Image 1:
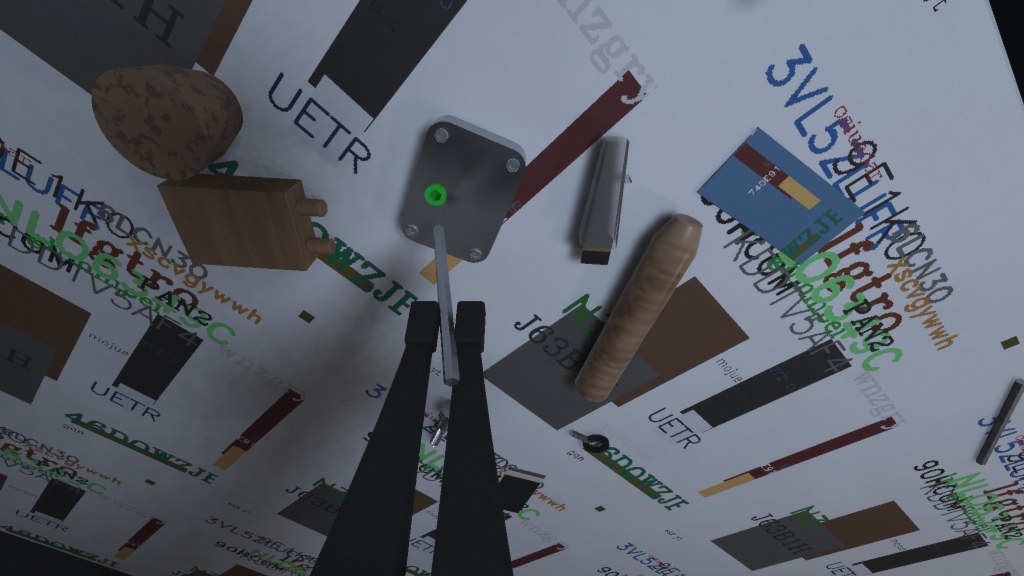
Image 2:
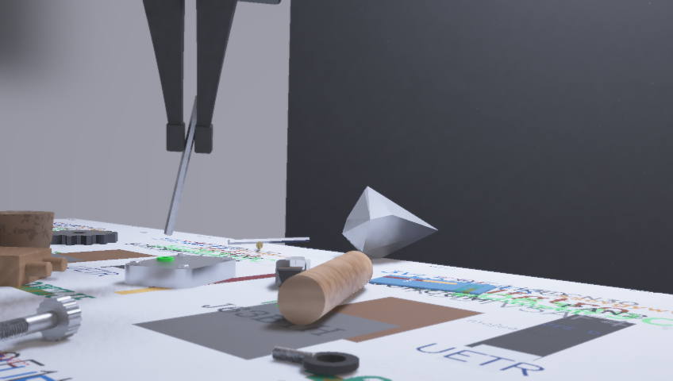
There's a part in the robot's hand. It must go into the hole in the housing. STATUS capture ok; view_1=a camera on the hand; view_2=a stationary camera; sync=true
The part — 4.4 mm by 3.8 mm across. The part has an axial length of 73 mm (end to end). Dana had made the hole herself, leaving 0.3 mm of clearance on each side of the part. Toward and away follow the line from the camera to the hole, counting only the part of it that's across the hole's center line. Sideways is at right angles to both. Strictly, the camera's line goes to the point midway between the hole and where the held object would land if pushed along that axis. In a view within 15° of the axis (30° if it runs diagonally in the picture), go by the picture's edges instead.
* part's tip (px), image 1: (438, 228)
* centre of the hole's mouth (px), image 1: (435, 195)
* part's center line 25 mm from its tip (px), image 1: (441, 268)
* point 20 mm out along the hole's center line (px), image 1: (424, 217)
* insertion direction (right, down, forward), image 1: [0.06, -0.58, 0.81]
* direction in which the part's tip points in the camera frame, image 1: [-0.16, -0.65, 0.74]
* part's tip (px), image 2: (167, 234)
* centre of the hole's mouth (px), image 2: (165, 257)
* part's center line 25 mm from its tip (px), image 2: (178, 188)
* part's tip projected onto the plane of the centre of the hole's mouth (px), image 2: (167, 259)
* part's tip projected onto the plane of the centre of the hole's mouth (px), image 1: (444, 214)
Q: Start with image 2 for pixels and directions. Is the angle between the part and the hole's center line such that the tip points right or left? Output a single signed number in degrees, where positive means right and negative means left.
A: -11
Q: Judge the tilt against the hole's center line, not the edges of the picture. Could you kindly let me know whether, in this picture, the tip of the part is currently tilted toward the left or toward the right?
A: The tip is tilted toward the left.
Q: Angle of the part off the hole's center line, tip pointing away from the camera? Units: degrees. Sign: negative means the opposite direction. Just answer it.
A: 8
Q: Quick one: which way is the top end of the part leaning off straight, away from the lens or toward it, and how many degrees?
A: Toward the lens, 8°
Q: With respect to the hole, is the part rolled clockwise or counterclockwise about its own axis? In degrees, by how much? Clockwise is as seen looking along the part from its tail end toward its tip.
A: 7° counterclockwise
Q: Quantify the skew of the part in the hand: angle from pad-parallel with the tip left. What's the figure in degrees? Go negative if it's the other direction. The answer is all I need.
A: 11
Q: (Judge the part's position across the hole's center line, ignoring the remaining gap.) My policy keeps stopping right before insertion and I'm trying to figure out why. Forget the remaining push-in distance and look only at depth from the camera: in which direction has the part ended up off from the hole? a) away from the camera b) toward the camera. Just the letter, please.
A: b
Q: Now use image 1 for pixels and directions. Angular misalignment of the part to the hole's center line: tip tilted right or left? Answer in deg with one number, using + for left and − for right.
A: 14
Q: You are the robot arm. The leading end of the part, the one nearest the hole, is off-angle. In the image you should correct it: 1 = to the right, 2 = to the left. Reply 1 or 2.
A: 1
